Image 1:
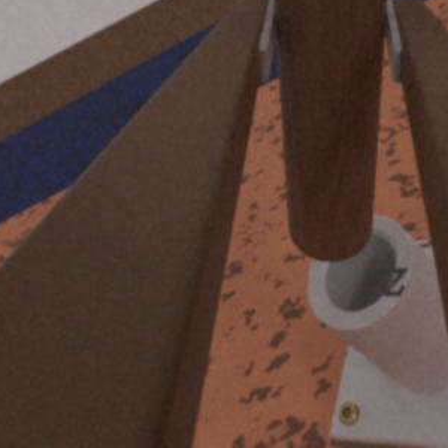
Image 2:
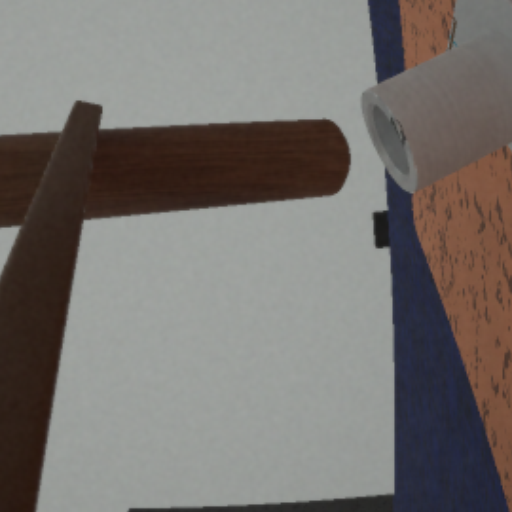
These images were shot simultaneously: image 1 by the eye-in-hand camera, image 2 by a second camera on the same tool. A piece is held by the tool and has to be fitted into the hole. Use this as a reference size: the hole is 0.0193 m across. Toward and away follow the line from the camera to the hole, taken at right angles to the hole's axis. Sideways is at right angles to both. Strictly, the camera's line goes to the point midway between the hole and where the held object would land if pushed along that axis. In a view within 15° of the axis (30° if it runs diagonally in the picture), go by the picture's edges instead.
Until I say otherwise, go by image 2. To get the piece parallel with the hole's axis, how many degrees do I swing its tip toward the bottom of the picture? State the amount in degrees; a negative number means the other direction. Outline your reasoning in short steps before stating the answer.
Tip at (332, 157)
50 mm back along its center line: (146, 170)
If it were straight, that would be at (151, 243)
The difference has a component of 63.5 px toward the top of the picture
At about 4.29 px/mm, that's 63.5 / 4.29 = 14.8 mm
Its tail end leans asin(14.8 / 50) = 17° that way, so its tip points toward the bottom of the picture
Answer: -17
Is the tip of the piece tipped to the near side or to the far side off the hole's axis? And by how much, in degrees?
26 degrees to the far side
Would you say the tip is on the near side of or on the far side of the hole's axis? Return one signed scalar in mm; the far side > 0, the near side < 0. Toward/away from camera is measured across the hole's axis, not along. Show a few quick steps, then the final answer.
Image 2: tip at (332, 157), hole at (387, 142)
Image 1: tip at (330, 228), hole at (357, 269)
Let g be the gap along the axis, d the offset away from image 2's camera, and s the offset downward in image 2
s ≈ -2.8 mm
In image 2 it looks 14.2 mm out along the axis: 0.96 g + 0.28 d = 14.2
In image 1 it looks 10.4 mm out along the axis: 0.66 g + 0.74 d - 0.16 s = 10.4
Solving: g = 14.7 mm, d = 0.3 mm
Answer: 0.3
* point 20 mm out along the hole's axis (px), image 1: (313, 228)
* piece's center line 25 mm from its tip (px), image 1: (330, 163)
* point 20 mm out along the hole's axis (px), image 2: (318, 176)
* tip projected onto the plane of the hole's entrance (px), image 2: (382, 132)
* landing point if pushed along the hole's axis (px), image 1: (362, 258)
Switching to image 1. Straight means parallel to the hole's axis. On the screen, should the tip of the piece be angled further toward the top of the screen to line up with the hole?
Yes
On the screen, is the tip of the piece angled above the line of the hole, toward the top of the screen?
No
